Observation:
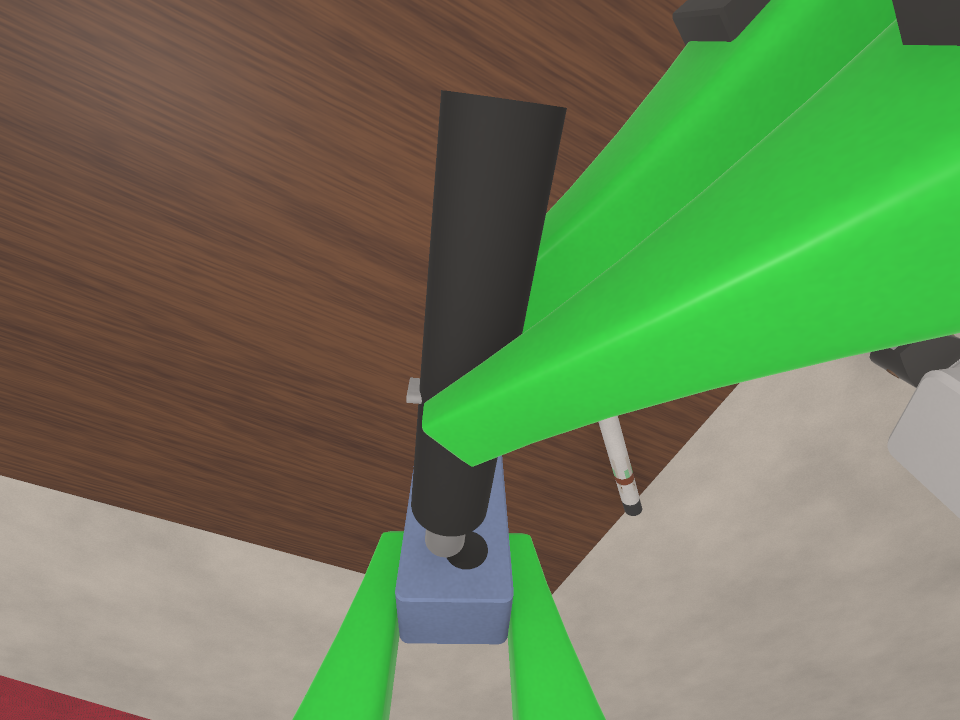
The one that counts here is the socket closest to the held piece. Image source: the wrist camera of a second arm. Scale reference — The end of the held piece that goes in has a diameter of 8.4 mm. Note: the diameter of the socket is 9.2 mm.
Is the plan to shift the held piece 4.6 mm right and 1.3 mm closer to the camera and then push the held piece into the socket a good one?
No. Swing the held piece's back end 5 degrees left, pivoting on its tip. Then make that move, and push it straight in.
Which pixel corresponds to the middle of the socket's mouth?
[466, 549]
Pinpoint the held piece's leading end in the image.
[444, 540]
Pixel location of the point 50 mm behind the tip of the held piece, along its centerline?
[472, 332]
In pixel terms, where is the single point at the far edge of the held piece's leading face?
[445, 524]
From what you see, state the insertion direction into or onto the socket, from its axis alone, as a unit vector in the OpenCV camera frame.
[-0.03, 0.85, 0.52]
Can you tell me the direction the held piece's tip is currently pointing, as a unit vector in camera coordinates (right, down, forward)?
[-0.12, 0.86, 0.50]
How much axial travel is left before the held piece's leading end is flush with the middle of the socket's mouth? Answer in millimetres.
1.1 mm
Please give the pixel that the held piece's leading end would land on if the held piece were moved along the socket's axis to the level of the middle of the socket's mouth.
[444, 543]
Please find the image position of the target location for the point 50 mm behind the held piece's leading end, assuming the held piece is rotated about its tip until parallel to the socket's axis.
[444, 334]
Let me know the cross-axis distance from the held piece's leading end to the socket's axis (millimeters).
4.8 mm
